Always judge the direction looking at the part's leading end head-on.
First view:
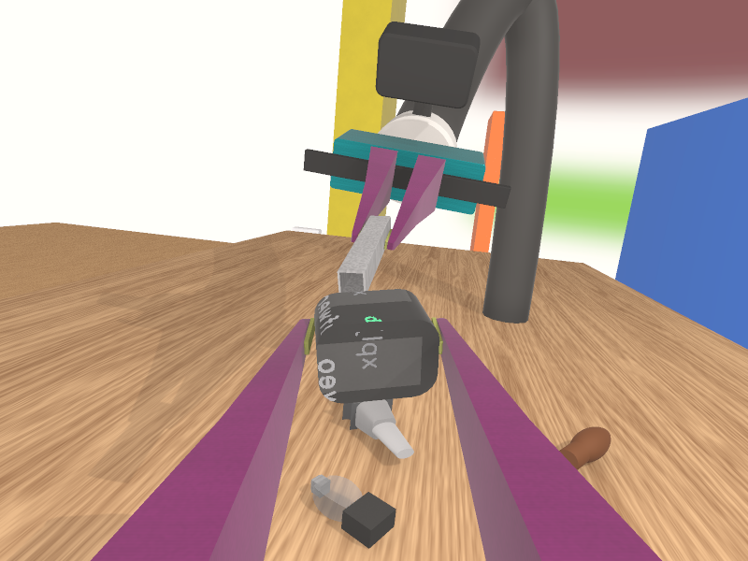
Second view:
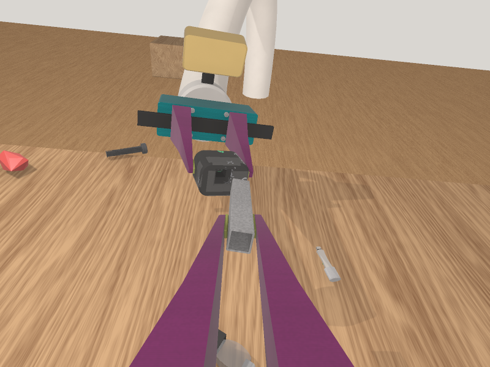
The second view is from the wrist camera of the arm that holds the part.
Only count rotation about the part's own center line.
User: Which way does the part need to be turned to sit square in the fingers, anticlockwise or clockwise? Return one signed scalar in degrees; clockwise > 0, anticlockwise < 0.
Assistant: +10

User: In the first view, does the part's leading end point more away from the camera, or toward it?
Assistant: toward
